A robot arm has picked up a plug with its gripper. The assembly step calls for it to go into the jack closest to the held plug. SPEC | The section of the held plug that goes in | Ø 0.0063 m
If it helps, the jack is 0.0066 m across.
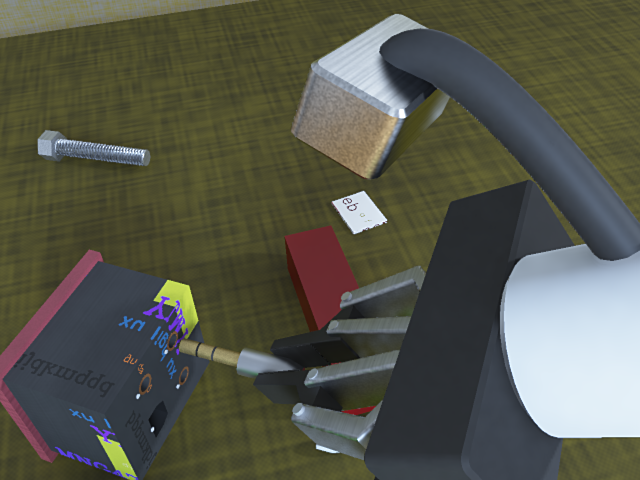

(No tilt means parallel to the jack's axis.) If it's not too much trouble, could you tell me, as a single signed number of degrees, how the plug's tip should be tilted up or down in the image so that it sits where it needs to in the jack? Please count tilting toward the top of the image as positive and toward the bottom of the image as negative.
+1.8°

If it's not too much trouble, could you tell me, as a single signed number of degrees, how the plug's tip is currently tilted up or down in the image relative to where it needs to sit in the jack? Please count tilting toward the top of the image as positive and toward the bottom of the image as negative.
-1.8°
